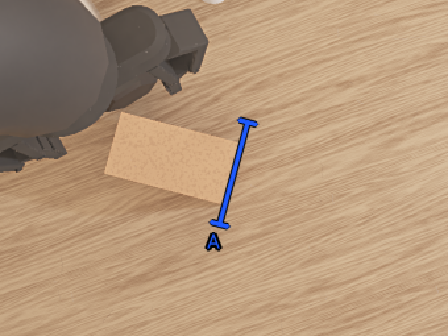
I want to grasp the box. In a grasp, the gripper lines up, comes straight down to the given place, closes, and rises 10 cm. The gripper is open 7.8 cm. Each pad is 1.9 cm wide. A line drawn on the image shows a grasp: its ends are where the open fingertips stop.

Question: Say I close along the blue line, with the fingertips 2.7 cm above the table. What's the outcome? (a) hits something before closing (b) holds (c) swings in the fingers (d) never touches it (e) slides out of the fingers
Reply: b
